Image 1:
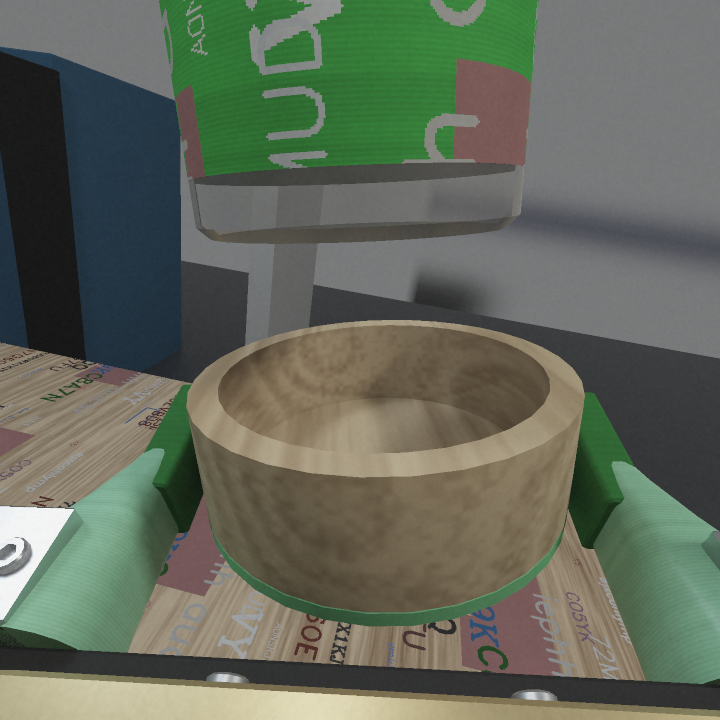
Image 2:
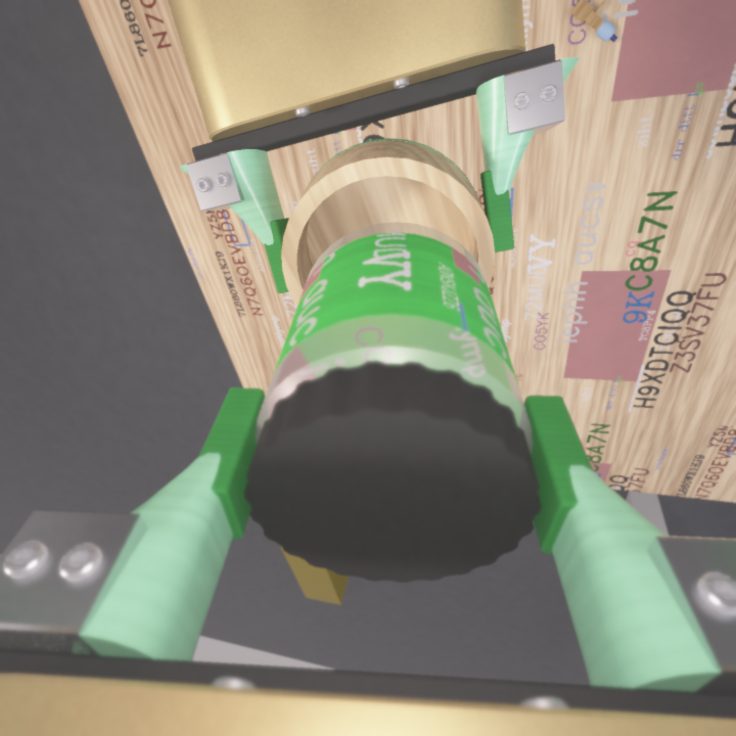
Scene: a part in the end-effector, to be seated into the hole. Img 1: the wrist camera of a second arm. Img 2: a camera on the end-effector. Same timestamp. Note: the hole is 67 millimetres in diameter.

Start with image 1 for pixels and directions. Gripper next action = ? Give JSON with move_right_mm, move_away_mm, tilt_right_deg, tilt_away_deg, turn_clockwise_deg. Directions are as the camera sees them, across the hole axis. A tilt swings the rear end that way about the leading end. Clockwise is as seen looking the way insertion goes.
{"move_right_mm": 3.6, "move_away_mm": -0.4, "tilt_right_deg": 0, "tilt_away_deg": 0, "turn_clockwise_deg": 0}
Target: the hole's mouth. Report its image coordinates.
(380, 367)
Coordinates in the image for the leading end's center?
(358, 229)
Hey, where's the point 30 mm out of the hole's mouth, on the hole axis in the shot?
(376, 220)
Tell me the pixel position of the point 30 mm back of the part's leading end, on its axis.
(350, 44)
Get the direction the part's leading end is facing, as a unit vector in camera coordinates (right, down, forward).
[0.04, 0.94, 0.34]
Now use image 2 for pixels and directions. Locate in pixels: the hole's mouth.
(386, 270)
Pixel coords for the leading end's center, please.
(395, 309)
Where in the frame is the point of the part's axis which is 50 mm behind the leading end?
(392, 423)
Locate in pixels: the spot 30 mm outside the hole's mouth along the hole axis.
(383, 313)
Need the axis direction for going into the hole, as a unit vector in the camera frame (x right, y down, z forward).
[0.06, -0.63, 0.78]
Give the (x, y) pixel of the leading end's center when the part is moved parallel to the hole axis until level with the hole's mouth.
(396, 269)
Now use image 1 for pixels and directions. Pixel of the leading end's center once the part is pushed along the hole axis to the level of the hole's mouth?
(363, 367)
